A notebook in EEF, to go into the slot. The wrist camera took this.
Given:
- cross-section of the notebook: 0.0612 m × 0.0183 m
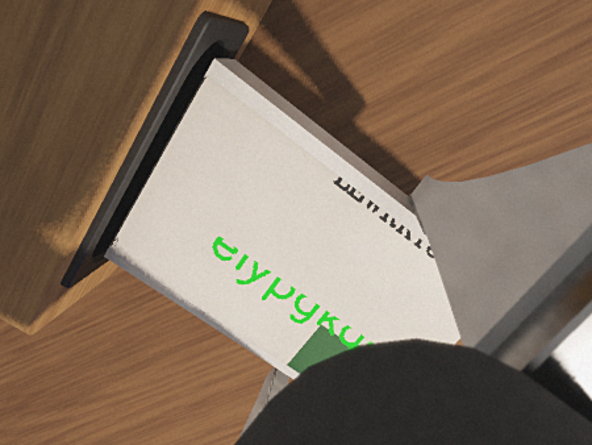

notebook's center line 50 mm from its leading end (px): [320, 272]
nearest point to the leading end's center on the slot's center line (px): [163, 162]
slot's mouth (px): [159, 159]

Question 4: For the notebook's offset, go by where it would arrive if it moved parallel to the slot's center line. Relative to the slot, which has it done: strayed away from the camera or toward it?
away

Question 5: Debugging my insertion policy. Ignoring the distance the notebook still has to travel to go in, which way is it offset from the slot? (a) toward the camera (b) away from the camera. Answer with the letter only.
b

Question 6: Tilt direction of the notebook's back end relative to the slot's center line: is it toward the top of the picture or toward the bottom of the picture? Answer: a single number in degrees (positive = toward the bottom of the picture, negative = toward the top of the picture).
0
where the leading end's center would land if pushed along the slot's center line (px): [162, 159]
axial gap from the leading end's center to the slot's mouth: 1 mm

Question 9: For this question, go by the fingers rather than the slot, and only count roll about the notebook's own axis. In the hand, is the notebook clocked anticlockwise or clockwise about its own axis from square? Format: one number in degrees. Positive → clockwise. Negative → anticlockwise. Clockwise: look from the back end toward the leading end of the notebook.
-4
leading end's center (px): [166, 162]
